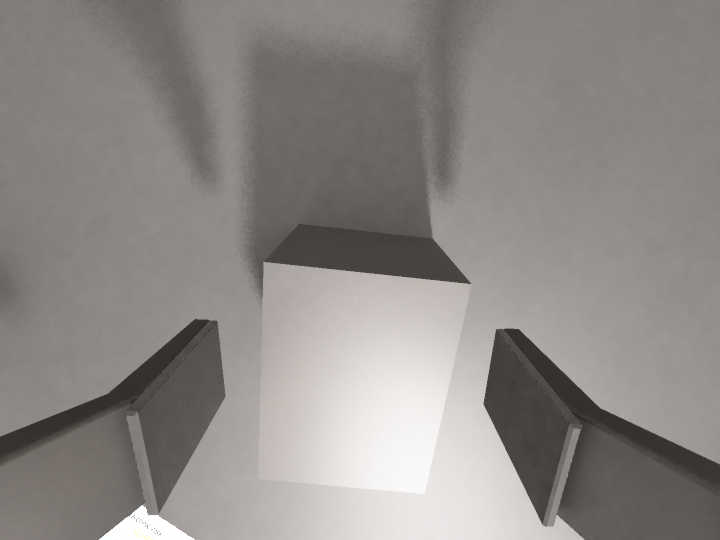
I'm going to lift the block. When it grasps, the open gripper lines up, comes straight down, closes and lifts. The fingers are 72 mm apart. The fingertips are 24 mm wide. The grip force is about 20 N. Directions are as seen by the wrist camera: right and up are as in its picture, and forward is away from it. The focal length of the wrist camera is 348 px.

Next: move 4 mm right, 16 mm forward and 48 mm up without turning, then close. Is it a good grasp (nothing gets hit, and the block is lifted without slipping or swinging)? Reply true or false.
false

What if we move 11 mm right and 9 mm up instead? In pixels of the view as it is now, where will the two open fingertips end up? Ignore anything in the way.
[262, 327] and [528, 335]
